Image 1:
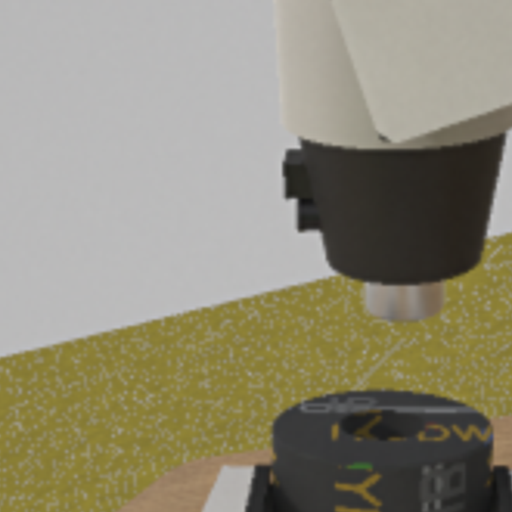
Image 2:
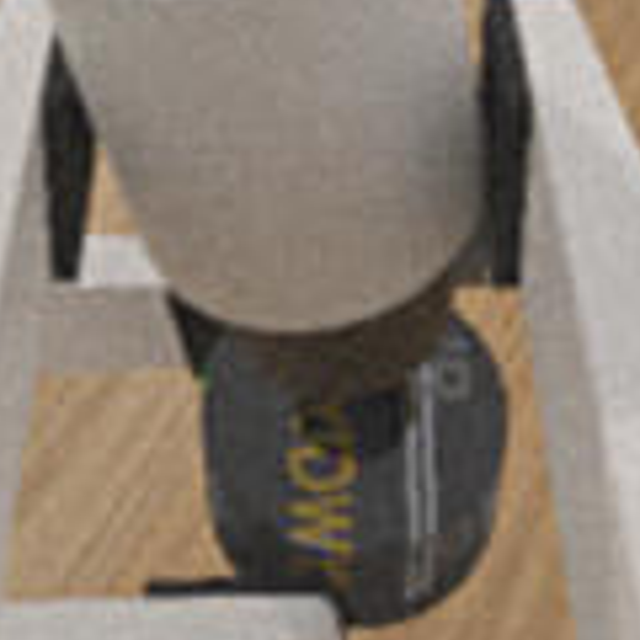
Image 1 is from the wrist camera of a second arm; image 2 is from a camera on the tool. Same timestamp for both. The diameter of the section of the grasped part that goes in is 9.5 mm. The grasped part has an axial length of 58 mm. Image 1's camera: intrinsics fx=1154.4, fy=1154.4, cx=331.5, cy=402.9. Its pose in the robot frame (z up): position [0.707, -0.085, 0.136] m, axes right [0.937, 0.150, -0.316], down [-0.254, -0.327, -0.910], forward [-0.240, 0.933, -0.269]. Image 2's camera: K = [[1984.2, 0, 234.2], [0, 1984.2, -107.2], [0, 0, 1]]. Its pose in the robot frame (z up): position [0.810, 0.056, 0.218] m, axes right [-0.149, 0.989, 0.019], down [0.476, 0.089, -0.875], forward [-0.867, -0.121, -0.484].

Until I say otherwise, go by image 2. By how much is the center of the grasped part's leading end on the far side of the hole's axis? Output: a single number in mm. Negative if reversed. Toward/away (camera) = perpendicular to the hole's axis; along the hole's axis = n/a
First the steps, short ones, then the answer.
Image 2: tip at (354, 341), hole at (354, 404)
Image 1: tip at (404, 305), hole at (382, 424)
Let g be the gap along the axis, d the offset away from image 2's camera, and s the offset to the right in image 2
s ≈ -0.2 mm
In image 2 it looks 5.1 mm out along the axis: 0.48 g + 0.88 d = 5.1
In image 1 it looks 14.2 mm out along the axis: 0.94 g + 0.01 d + 0.35 s = 14.2
Solving: g = 15.2 mm, d = -2.5 mm
Final answer: -2.5

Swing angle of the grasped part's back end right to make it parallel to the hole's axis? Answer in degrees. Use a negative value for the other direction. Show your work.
Tip at (354, 341)
30 mm back along its center line: (291, 116)
If it were straight, that would be at (360, 123)
The difference has a component of 69.4 px left
At about 14.02 px/mm, that's 69.4 / 14.02 = 5.0 mm
Its back end leans asin(5.0 / 30) = 10° that way, so its tip points right
Final answer: 10

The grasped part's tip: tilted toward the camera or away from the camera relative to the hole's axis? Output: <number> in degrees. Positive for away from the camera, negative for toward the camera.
-1

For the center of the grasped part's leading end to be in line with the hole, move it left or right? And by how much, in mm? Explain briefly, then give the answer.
Tip at (354, 341), hole at (354, 404)
Gap along the axis ≈ 15.2 mm
Pushed straight in, it lands at (351, 430)
Its miss has a component of 2.0 px left
Scale that way ≈ 11.37 px/mm
Offset = 2.0 / 11.37 = 0.2 mm
Final answer: right, 0.2 mm
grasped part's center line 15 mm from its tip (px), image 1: (403, 184)
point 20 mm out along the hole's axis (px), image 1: (384, 265)
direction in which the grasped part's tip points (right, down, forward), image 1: [0.04, 0.88, 0.48]
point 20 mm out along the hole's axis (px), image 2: (358, 283)
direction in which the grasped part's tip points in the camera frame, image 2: [0.19, 0.69, 0.69]
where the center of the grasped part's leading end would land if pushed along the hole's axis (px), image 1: (402, 425)
